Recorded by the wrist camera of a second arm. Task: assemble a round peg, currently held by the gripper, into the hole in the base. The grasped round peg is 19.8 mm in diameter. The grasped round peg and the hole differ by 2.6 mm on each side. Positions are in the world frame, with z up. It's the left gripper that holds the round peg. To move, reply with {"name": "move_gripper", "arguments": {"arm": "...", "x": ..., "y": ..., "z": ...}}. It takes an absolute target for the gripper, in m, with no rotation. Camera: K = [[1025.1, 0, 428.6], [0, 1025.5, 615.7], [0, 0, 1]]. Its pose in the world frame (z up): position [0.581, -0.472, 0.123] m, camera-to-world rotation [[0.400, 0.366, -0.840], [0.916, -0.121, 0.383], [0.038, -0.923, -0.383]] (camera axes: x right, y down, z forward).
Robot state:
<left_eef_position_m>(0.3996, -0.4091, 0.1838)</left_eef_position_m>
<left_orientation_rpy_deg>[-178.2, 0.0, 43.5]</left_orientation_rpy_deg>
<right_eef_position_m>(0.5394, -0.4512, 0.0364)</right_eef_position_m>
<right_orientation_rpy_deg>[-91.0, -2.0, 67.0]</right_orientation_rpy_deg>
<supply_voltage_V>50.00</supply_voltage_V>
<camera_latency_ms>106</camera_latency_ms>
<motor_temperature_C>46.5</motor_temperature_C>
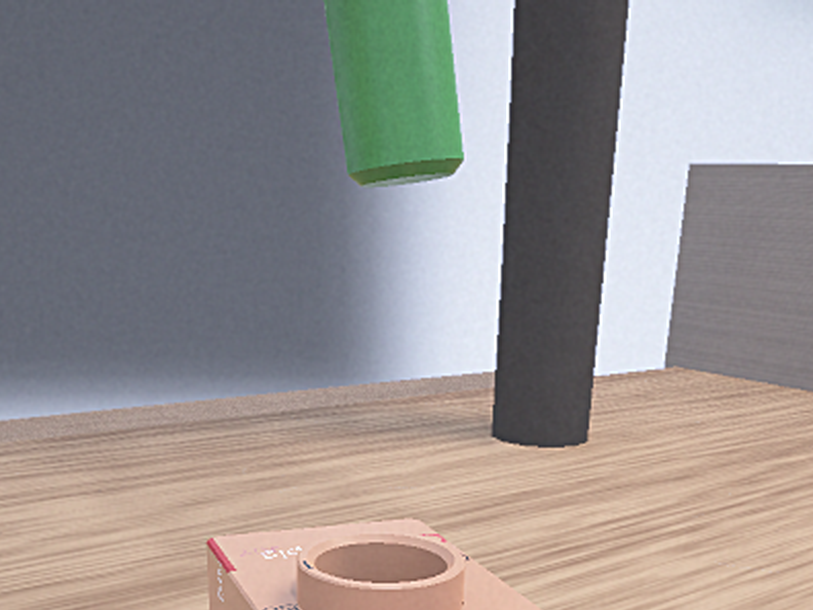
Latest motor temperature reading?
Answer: 46.5 C
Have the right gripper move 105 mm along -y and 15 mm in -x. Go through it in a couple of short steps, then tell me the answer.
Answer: Now at (0.5394, -0.4512, 0.0364)
Move by (-0.0150, -0.1050, 0.0000)
x: 0.5394 - 0.0150 = 0.5244
y: -0.4512 - 0.1050 = -0.5562
z: 0.0364 + 0.0000 = 0.0364
=> {"name": "move_gripper", "arguments": {"arm": "right", "x": 0.5244, "y": -0.5562, "z": 0.0364}}
